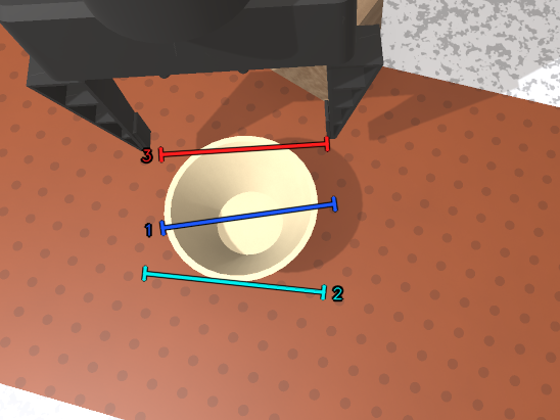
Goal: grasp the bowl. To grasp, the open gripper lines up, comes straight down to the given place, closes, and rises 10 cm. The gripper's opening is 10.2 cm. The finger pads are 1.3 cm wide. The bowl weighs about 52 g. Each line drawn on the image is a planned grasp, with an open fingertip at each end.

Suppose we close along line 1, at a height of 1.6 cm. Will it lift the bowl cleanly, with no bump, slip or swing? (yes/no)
yes
